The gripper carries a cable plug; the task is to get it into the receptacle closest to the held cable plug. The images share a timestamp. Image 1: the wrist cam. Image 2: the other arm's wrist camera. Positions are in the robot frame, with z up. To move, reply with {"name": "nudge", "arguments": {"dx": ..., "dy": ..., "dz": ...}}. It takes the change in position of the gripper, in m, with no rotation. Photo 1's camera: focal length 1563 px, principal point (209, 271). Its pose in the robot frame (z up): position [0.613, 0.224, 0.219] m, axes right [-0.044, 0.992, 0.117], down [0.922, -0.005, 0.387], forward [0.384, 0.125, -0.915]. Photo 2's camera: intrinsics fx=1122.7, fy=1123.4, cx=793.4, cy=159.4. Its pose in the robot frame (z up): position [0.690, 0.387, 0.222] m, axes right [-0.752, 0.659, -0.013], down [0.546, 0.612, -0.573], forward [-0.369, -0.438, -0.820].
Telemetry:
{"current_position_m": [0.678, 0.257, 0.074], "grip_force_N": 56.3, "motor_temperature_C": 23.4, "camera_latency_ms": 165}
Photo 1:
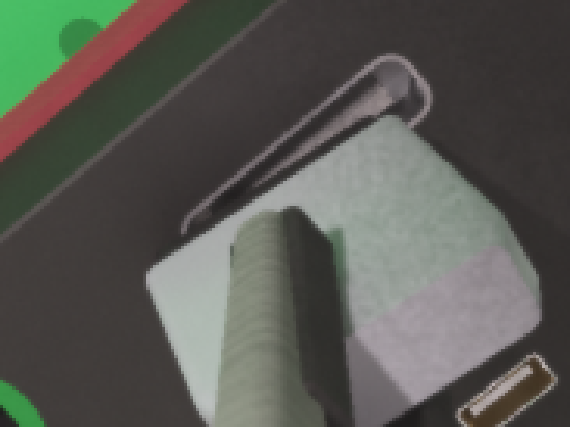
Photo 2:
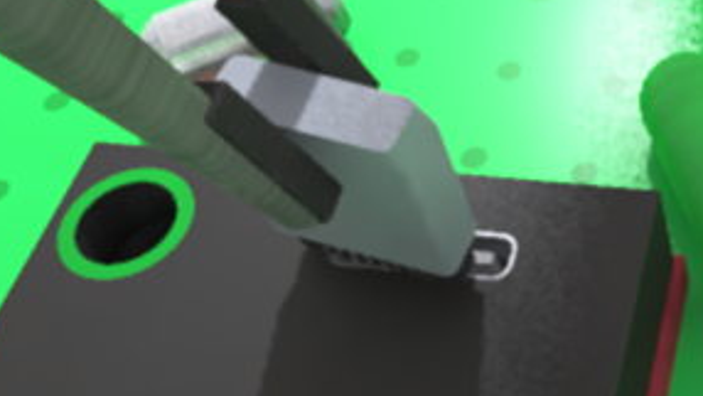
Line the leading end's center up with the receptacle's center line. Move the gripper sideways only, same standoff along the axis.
{"name": "nudge", "arguments": {"dx": -0.005, "dy": 0.004, "dz": 0.000}}

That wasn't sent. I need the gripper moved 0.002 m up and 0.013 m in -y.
{"name": "nudge", "arguments": {"dx": 0.000, "dy": -0.013, "dz": 0.002}}

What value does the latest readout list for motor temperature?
23.4 C
